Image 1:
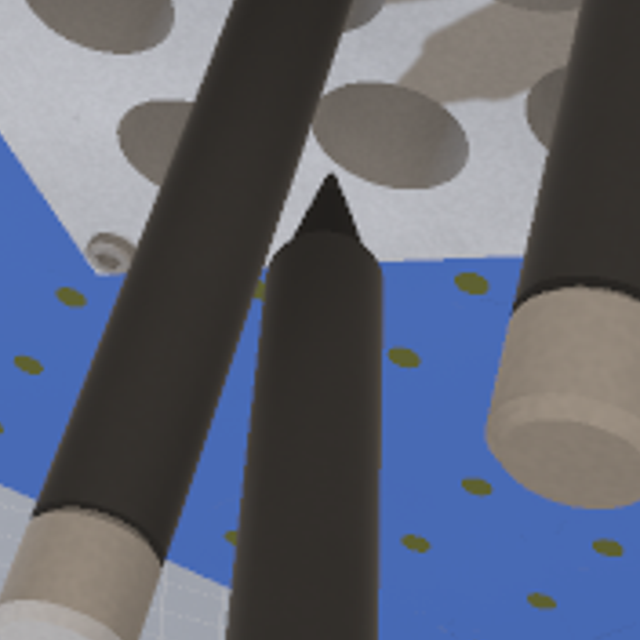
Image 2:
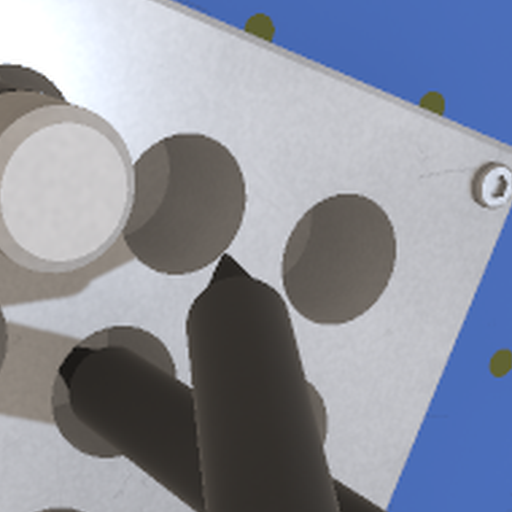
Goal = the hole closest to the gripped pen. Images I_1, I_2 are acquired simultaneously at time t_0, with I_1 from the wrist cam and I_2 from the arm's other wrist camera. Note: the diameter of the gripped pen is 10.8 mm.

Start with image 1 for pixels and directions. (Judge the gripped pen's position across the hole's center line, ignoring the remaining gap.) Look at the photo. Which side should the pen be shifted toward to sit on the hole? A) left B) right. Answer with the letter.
B
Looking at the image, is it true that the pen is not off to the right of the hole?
Yes
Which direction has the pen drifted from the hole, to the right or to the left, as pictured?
It has drifted to the left.
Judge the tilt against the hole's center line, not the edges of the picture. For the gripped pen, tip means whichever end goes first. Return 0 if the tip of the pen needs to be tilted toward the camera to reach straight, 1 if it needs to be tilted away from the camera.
0
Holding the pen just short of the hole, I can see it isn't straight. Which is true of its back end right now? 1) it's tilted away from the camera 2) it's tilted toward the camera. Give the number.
2
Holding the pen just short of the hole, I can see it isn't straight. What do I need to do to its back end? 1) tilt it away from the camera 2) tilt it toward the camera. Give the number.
1
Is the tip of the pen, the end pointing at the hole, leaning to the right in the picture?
No
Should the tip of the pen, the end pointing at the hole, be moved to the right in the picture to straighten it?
Yes
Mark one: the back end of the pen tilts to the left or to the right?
right
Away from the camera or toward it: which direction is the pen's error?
Toward the camera.
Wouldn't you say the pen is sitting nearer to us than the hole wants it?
Yes
